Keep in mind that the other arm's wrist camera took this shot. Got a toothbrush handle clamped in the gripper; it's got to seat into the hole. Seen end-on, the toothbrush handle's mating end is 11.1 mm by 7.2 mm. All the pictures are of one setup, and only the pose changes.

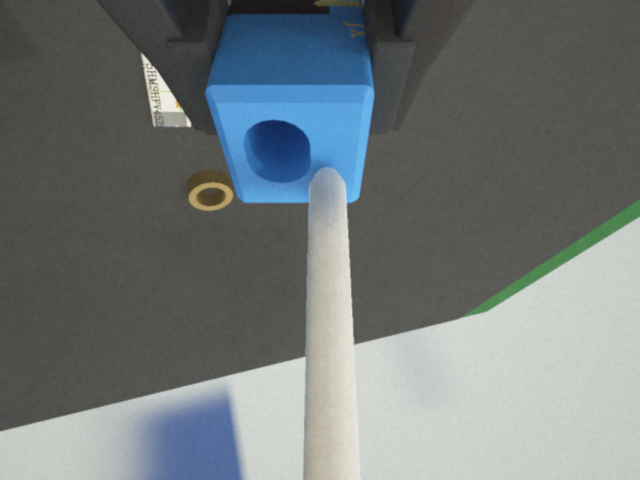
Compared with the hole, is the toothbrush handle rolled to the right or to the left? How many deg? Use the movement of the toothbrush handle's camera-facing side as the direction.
1° left
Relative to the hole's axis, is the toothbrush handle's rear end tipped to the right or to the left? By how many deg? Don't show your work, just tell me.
0°
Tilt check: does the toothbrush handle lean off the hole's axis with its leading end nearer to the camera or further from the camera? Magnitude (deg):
0°
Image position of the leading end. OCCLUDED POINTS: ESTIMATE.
(327, 178)
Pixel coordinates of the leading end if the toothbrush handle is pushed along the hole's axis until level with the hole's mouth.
(327, 177)
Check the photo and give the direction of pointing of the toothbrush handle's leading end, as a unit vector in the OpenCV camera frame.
[0.00, -0.85, 0.53]

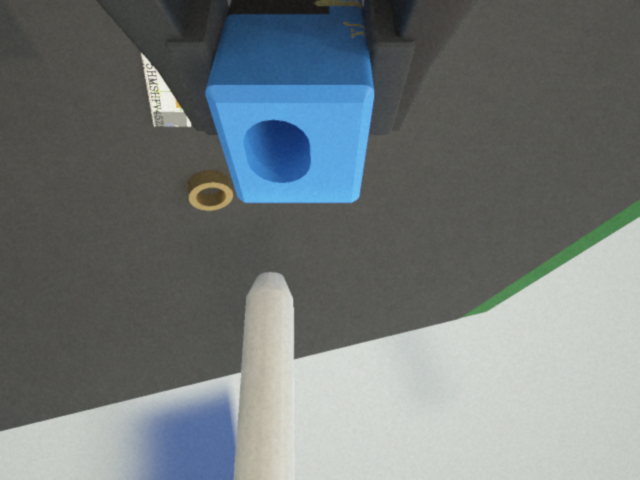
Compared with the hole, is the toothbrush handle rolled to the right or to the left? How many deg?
2° right
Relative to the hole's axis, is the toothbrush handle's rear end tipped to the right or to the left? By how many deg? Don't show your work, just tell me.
3° right
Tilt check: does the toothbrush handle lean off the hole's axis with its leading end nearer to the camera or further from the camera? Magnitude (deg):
1° further
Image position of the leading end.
(271, 281)
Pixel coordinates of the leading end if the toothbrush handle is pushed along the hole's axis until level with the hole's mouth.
(280, 171)
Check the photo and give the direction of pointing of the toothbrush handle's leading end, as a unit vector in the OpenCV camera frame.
[-0.05, -0.85, 0.53]

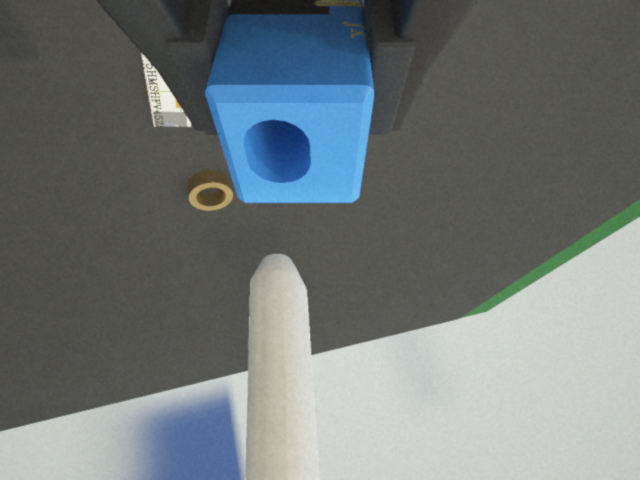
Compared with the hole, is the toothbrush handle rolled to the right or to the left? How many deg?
14° left
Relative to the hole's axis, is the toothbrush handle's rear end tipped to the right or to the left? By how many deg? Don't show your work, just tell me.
5° right
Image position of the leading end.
(278, 264)
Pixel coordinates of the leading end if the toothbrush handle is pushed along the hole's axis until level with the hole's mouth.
(286, 155)
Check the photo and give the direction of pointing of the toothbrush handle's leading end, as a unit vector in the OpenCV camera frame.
[-0.08, -0.85, 0.53]

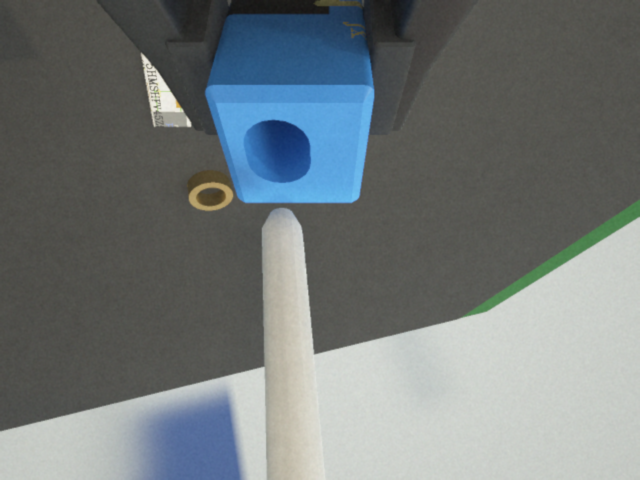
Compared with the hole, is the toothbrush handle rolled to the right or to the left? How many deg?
2° left
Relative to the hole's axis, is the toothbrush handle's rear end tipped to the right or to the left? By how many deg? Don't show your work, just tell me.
6° right
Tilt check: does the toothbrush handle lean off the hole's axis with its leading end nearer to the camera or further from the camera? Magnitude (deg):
1° further
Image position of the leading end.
(282, 218)
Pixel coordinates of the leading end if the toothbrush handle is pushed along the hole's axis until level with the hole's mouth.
(285, 177)
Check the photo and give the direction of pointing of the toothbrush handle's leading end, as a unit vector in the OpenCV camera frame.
[-0.10, -0.84, 0.53]

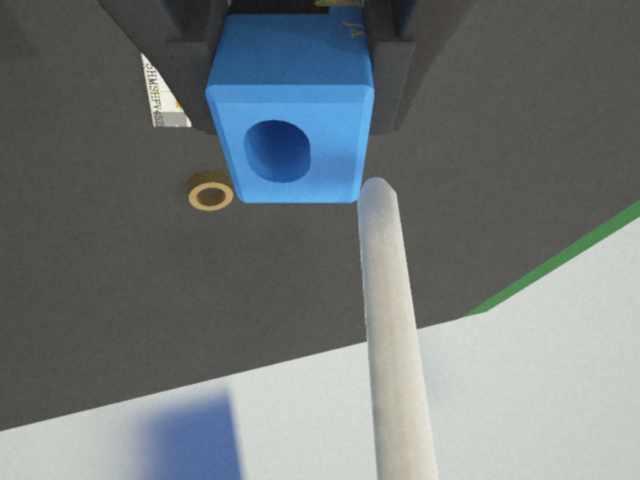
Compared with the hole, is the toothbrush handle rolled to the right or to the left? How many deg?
6° left
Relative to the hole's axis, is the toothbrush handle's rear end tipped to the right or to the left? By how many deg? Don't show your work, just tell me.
0°
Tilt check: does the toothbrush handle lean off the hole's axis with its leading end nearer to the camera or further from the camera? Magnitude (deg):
0°
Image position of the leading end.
(374, 188)
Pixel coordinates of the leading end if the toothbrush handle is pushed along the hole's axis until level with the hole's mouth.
(372, 171)
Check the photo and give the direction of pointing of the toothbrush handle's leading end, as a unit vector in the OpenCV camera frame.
[0.00, -0.85, 0.53]

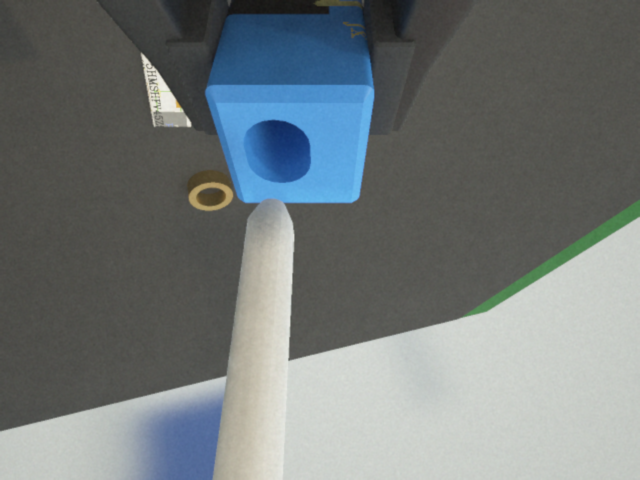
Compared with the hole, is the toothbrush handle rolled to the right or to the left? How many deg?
0°
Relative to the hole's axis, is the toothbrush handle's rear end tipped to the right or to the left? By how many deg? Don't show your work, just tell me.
0°
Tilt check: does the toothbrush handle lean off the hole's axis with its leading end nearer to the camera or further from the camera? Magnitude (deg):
0°
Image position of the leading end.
(273, 210)
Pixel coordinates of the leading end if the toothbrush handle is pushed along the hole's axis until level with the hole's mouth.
(278, 154)
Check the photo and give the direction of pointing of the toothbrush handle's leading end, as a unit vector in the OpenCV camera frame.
[0.00, -0.85, 0.53]

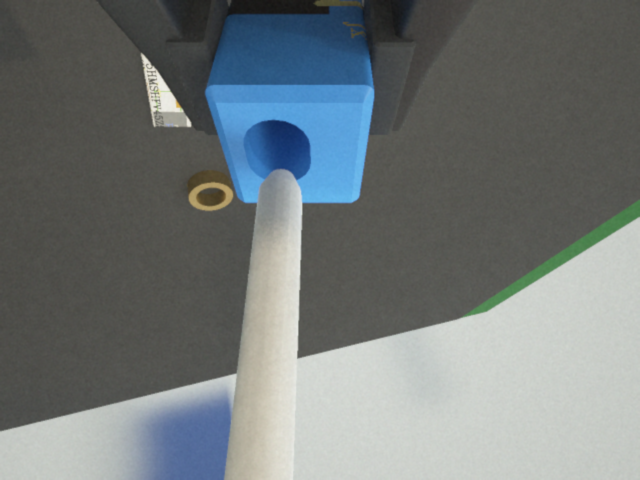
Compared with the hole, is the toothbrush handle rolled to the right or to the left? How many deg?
0°
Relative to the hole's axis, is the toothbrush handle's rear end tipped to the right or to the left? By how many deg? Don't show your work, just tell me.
0°
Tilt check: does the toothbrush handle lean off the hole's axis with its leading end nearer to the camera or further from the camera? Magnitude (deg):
0°
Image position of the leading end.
(282, 181)
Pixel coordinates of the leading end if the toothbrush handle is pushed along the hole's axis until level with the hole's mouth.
(284, 154)
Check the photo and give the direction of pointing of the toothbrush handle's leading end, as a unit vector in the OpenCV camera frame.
[0.00, -0.85, 0.53]

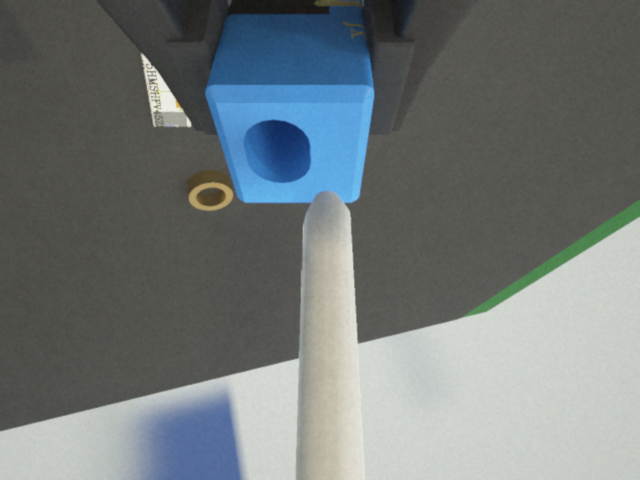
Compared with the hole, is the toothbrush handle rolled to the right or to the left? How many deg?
10° right
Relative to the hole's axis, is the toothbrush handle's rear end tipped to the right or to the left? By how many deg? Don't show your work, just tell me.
0°
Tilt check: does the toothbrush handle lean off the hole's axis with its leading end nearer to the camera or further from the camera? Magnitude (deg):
0°
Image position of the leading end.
(325, 203)
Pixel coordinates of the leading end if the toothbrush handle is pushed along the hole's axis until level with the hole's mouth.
(325, 154)
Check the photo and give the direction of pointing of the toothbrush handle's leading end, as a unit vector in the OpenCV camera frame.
[0.00, -0.85, 0.53]
